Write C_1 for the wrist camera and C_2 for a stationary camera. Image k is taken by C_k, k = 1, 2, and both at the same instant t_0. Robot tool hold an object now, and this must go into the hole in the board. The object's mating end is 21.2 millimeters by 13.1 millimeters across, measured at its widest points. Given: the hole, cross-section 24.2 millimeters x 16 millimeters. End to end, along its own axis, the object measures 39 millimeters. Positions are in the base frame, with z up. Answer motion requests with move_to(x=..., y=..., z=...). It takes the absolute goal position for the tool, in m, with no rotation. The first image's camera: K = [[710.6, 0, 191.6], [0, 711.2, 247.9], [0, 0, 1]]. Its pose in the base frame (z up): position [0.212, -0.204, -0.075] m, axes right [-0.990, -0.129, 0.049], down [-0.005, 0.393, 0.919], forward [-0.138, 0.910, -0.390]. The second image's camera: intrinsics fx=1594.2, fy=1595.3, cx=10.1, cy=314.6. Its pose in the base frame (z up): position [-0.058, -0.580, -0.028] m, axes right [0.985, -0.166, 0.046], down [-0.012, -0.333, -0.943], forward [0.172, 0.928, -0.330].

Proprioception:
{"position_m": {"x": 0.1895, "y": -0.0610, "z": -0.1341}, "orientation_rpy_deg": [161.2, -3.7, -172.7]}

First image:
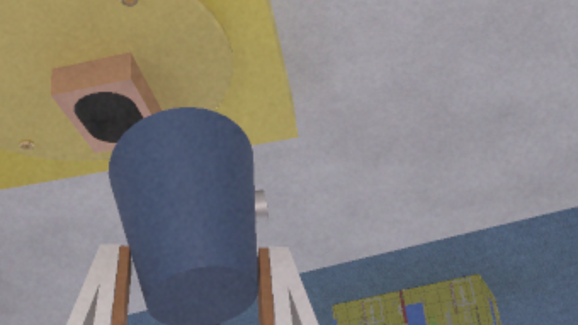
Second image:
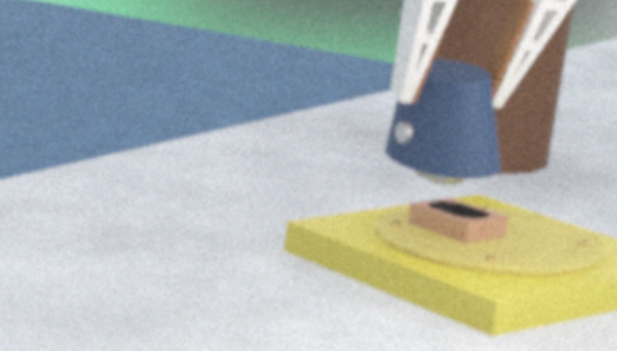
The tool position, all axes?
{"x": 0.1895, "y": -0.0610, "z": -0.1341}
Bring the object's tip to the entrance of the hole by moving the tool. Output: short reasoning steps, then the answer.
Now at {"x": 0.1895, "y": -0.0610, "z": -0.1341}
Move by {"x": 0.0152, "y": 0.0125, "z": -0.0157}
x: 0.1895 + 0.0152 = 0.2047
y: -0.0610 + 0.0125 = -0.0485
z: -0.1341 - 0.0157 = -0.1498
Answer: move_to(x=0.2047, y=-0.0485, z=-0.1498)
